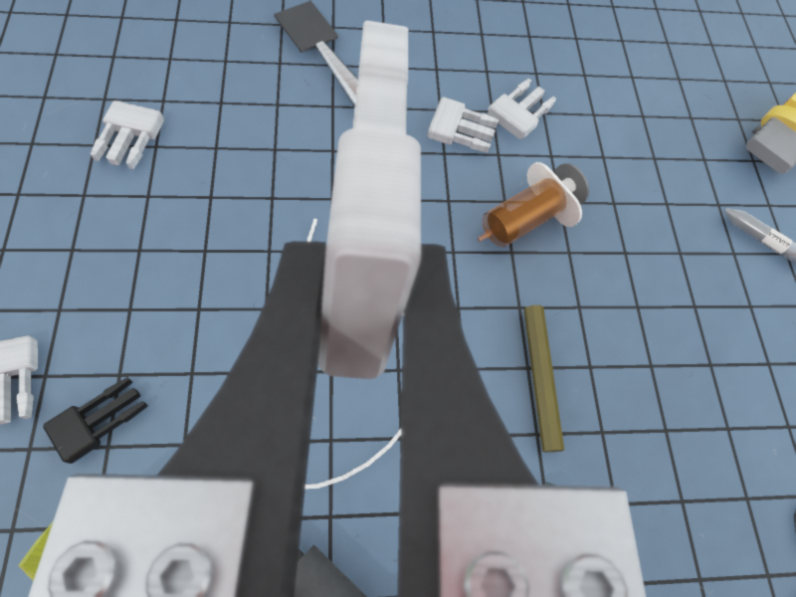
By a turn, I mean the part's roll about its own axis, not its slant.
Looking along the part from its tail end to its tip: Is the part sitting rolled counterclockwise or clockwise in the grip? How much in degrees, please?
Clockwise, 9°
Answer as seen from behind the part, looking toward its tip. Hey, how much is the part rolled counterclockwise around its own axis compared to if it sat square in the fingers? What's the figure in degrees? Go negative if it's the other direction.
-9
